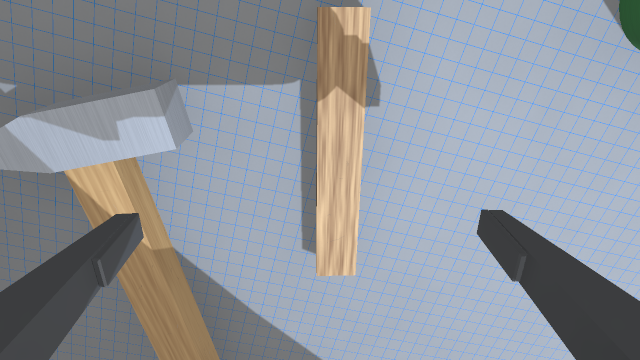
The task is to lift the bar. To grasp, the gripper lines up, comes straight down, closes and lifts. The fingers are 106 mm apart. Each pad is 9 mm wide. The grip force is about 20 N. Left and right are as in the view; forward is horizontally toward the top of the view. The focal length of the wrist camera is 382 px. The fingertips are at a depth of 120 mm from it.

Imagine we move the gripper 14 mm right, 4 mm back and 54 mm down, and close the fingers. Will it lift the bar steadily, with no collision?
No

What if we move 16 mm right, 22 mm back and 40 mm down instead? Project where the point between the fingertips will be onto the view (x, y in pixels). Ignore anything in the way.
(347, 219)

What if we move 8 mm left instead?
(285, 223)

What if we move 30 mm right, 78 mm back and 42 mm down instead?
(372, 314)

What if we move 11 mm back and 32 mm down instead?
(311, 206)

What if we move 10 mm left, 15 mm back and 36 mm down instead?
(286, 211)

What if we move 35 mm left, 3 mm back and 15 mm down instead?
(212, 208)

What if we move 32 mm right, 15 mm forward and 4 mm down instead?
(413, 172)
